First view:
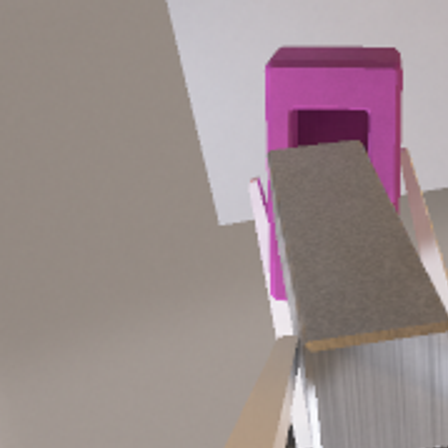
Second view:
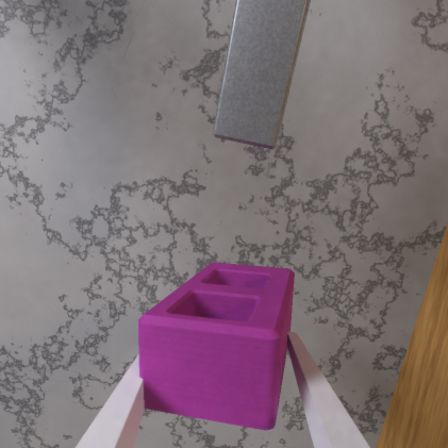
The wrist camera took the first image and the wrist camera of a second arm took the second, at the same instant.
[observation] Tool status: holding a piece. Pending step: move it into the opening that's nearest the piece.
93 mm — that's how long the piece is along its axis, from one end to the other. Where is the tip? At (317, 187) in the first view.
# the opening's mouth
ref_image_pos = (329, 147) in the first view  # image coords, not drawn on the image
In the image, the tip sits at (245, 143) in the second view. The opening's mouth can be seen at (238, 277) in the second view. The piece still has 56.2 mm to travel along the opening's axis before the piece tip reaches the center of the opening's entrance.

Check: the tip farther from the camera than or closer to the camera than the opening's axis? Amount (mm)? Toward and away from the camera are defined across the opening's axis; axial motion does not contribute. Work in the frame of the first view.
4.4 mm closer
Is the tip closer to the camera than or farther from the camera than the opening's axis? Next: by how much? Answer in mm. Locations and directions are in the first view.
4.4 mm closer
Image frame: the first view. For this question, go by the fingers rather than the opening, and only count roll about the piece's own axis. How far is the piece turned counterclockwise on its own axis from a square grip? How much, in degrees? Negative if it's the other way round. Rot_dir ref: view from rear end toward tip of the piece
+4.3
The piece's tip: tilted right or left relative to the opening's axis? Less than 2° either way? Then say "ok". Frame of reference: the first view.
Left
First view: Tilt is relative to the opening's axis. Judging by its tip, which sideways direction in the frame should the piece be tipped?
Right
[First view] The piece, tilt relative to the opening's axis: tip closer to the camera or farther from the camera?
Closer
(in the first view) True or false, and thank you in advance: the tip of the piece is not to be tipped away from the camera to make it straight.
False
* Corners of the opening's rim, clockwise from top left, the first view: (290, 109), (368, 110), (367, 185), (291, 184)
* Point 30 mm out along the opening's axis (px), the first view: (323, 174)
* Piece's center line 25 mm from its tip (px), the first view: (330, 226)
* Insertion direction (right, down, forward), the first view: [0.03, -0.30, 0.95]
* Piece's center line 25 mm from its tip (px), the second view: (259, 77)
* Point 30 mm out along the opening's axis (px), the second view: (240, 208)
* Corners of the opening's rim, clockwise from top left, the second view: (201, 282), (217, 268), (270, 273), (263, 288)
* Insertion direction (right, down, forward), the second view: [-0.03, 0.97, 0.22]
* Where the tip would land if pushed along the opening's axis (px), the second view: (240, 275)
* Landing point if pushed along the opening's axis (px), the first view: (330, 134)
